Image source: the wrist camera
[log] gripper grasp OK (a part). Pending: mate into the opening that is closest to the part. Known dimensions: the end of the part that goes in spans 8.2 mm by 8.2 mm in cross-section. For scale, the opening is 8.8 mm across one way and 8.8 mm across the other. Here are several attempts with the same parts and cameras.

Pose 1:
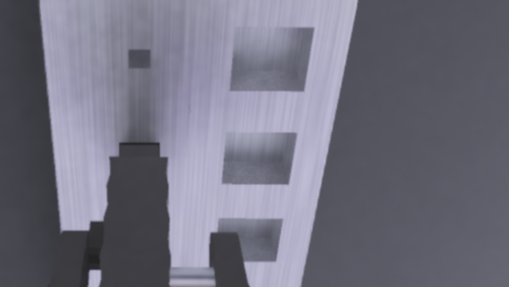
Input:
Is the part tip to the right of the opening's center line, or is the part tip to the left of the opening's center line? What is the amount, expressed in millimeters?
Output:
0.0 mm

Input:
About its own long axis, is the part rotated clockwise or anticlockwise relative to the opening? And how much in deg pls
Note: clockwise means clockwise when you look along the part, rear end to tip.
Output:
0.0°
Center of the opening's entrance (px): [139, 158]
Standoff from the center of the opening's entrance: 0.4 mm

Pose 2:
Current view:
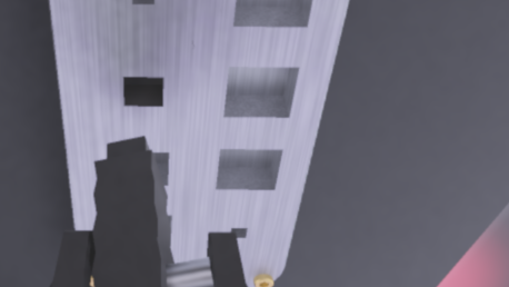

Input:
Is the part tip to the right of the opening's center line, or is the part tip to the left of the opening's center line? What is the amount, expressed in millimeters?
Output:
Left, 2.3 mm

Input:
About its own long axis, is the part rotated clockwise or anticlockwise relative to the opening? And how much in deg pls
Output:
Anticlockwise, 13.2°
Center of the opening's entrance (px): [143, 92]
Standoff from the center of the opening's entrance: 10.2 mm

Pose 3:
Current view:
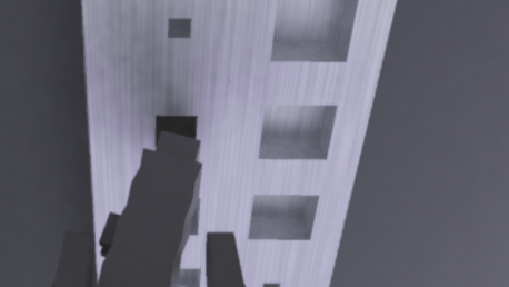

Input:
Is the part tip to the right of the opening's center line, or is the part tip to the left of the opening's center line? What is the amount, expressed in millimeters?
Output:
Right, 0.9 mm

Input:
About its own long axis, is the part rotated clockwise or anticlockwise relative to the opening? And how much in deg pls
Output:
Clockwise, 1.8°
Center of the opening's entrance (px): [175, 131]
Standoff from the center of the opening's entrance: 3.2 mm

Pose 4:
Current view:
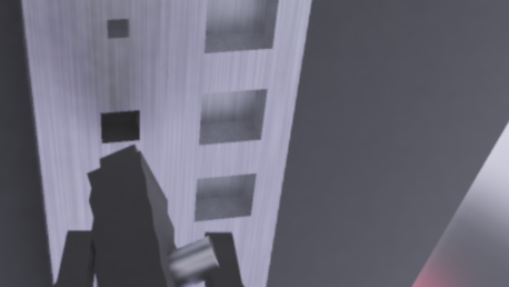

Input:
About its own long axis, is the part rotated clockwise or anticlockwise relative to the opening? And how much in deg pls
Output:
Anticlockwise, 22.3°
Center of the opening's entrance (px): [120, 127]
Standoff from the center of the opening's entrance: 7.3 mm

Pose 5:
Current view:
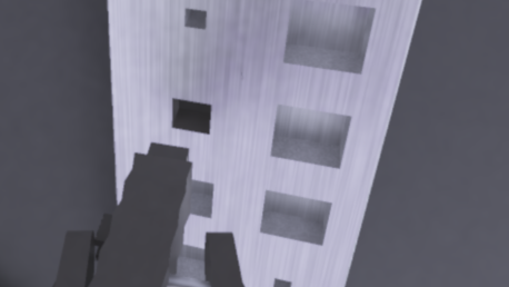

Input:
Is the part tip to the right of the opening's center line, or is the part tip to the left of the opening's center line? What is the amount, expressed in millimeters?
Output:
Left, 1.6 mm

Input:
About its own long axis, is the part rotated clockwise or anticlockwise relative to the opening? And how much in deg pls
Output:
Clockwise, 0.3°
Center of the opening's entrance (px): [191, 116]
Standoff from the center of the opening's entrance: 9.7 mm

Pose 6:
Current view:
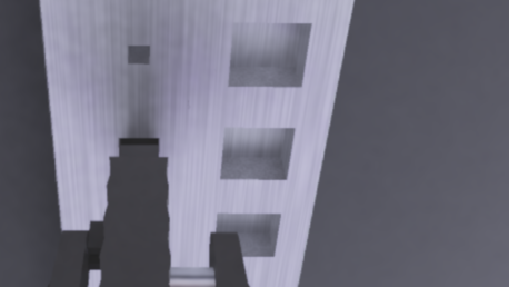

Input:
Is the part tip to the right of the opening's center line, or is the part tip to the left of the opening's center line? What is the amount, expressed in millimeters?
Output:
Right, 0.2 mm

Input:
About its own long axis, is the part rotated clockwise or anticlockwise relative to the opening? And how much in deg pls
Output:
0.0°
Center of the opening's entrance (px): [138, 153]
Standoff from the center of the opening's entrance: 1.8 mm

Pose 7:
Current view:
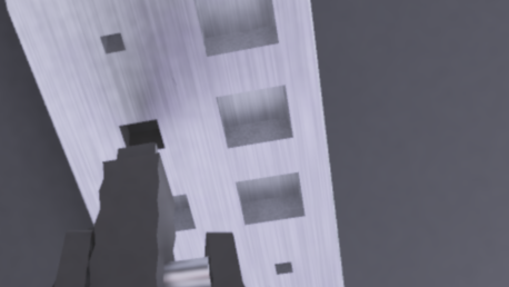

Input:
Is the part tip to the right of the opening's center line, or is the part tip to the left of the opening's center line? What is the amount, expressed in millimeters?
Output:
Left, 0.1 mm

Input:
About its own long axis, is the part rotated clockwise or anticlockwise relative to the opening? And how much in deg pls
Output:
0.0°
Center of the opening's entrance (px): [142, 137]
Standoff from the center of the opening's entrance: 6.9 mm

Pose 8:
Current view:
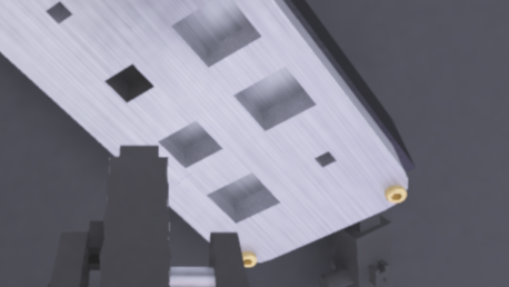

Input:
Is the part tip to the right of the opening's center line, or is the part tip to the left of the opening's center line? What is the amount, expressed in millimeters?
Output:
Right, 3.1 mm
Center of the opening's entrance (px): [129, 83]
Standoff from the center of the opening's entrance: 21.8 mm
